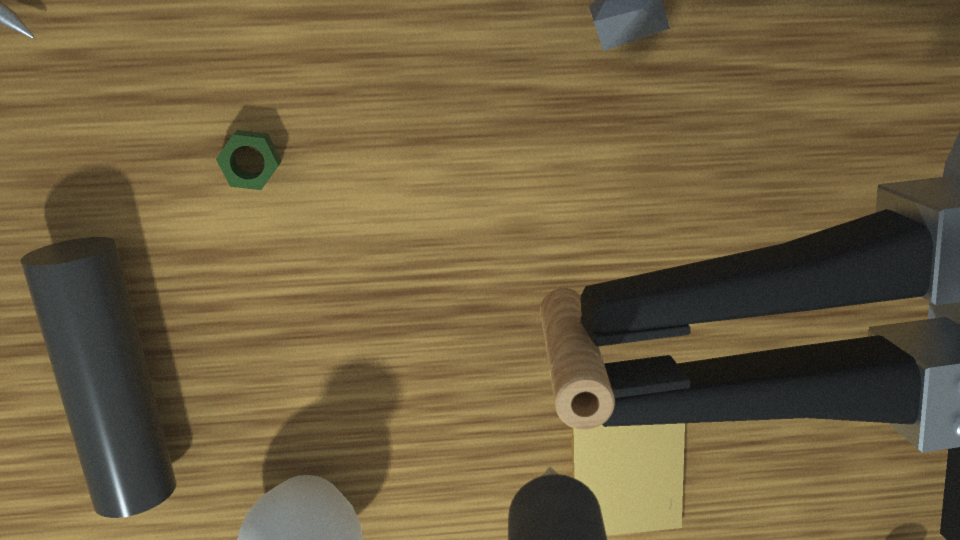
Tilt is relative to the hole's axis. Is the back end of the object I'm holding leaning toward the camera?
Yes.

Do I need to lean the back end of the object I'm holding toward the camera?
No.

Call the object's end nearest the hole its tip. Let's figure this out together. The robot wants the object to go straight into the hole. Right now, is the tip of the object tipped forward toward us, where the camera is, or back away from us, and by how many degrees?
Back away from us, 8 degrees.

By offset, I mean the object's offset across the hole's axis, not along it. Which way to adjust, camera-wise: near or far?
Near.

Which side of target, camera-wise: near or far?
Far.

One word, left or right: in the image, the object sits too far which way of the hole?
left
